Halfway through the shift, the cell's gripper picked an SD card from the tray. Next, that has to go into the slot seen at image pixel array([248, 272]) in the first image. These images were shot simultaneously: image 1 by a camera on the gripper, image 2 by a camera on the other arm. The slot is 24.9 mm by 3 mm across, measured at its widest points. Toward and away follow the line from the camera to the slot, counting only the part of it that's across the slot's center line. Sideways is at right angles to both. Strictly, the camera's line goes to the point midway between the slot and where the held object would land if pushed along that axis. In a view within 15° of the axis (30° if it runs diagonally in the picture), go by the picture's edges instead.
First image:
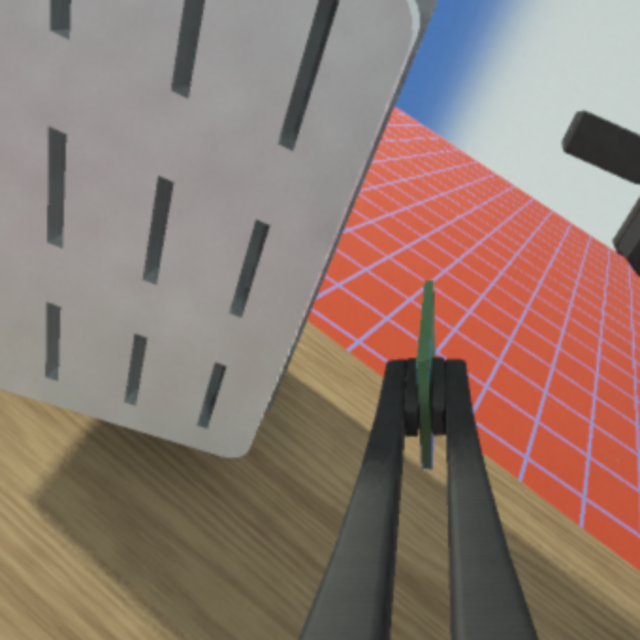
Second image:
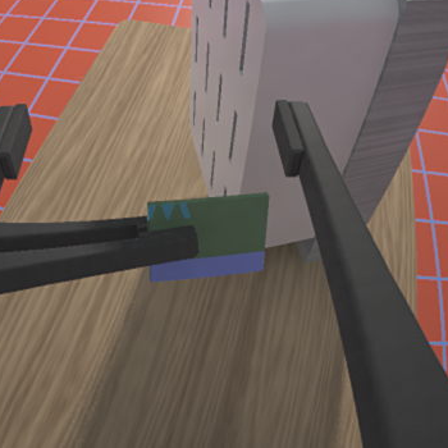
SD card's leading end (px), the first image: [430, 329]
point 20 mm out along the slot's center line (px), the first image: [212, 321]
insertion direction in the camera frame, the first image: [0.01, -0.60, 0.80]
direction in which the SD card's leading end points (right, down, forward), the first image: [0.03, -0.54, 0.84]
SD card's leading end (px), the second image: [265, 232]
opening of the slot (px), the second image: [232, 138]
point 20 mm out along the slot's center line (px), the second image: [174, 146]
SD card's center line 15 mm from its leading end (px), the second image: [211, 238]
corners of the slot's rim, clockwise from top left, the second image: [234, 108], [237, 115], [230, 164], [228, 158]
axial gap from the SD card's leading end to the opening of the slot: 2.2 mm
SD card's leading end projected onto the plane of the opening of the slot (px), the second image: [272, 231]
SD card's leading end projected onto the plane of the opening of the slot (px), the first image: [430, 323]
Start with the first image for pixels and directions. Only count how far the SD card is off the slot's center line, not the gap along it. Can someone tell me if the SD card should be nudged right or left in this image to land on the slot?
It should be nudged left.
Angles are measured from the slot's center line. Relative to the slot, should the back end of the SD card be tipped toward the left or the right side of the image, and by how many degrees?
Toward the right side, 3 degrees
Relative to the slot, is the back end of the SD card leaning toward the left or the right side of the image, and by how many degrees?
Toward the left side, 3 degrees
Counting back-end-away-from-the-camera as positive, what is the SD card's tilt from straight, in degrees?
-4 degrees
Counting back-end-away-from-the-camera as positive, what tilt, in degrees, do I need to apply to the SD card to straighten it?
4 degrees
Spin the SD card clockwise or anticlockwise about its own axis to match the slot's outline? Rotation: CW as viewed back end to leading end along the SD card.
clockwise
